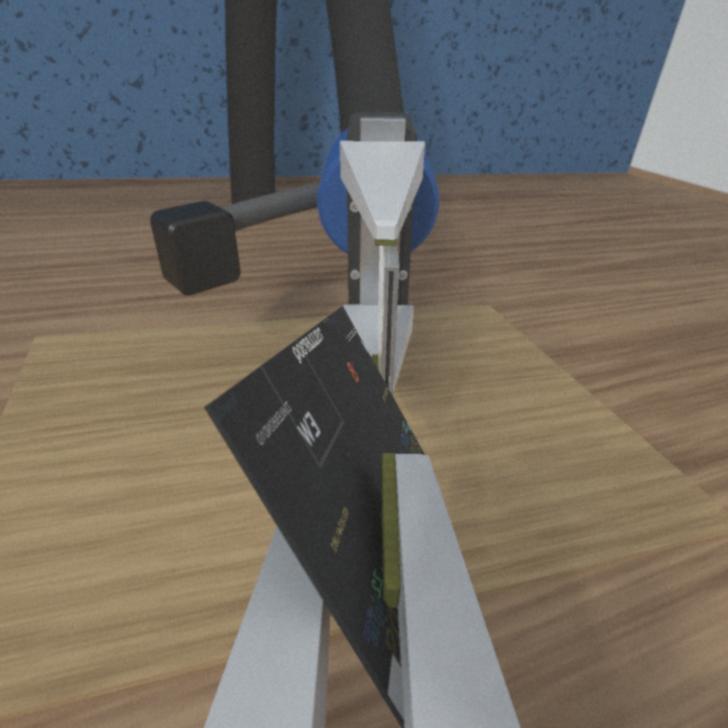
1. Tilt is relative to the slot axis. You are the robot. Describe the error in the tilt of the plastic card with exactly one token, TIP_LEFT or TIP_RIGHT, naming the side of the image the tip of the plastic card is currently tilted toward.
TIP_RIGHT

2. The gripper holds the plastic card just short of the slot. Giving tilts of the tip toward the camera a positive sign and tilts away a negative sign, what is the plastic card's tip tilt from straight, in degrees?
-21°

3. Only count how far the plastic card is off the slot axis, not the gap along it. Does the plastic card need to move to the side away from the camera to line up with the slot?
Yes

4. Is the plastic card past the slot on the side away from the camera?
No

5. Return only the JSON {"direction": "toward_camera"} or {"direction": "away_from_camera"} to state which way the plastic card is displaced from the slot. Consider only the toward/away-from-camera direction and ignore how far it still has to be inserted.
{"direction": "toward_camera"}

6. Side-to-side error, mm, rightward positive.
-0.6 mm

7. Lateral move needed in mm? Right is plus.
0.6 mm

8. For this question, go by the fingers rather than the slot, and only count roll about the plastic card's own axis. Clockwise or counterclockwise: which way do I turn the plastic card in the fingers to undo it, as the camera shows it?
clockwise

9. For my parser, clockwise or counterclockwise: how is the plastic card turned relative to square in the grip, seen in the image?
counterclockwise

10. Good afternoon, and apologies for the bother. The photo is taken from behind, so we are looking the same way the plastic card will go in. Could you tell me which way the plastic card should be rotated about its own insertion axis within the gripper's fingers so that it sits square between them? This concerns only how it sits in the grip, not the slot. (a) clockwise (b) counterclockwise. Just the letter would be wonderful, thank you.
a

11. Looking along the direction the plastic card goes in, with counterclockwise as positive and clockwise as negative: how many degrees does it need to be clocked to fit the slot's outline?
-31°

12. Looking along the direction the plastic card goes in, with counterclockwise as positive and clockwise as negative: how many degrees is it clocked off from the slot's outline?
31°
